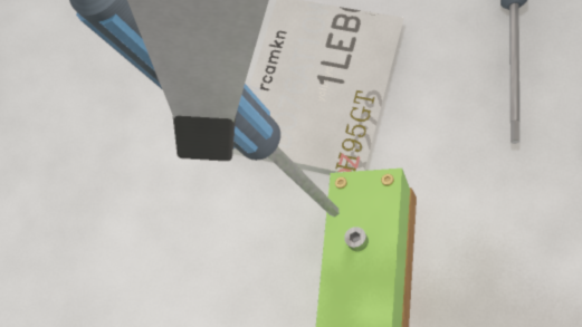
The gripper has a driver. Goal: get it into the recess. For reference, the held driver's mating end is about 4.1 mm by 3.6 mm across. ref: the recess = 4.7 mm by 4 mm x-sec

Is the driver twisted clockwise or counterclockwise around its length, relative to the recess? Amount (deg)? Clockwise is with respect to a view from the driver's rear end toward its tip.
Hard to tell from this view: probably between 13 degrees clockwise and 15 degrees counterclockwise. I'd look again from closer, or from another side.
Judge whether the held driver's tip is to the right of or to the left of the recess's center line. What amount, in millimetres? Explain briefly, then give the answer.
Tip at [334, 212], recess at [354, 236]
Gap along the axis ≈ 24.9 mm
Pushed straight in, it lands at [350, 234]
Its miss has a component of 4.2 px left
Scale that way ≈ 2.47 px/mm
Offset = 4.2 / 2.47 = 1.7 mm
Answer: 1.7 mm left
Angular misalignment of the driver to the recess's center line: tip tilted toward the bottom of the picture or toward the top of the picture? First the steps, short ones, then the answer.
Tip at [334, 212]
50 mm back along its center line: [290, 169]
If it were straight, that would be at [291, 151]
The difference has a component of 16.8 px toward the bottom of the picture
At about 2.96 px/mm, that's 16.8 / 2.96 = 5.7 mm
Its rear end leans asin(5.7 / 50) = 7° that way, so its tip points toward the top of the picture
Answer: Up
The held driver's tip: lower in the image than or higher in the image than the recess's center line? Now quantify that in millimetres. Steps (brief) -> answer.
Tip at [334, 212], recess at [354, 236]
Gap along the axis ≈ 24.9 mm
Pushed straight in, it lands at [350, 234]
Its miss has a component of 3.1 px toward the top of the picture
Scale that way ≈ 2.28 px/mm
Offset = 3.1 / 2.28 = 1.4 mm
Answer: 1.4 mm higher
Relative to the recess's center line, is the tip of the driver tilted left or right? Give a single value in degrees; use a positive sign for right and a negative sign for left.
1
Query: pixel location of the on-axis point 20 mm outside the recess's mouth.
[342, 219]
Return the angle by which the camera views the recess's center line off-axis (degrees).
24
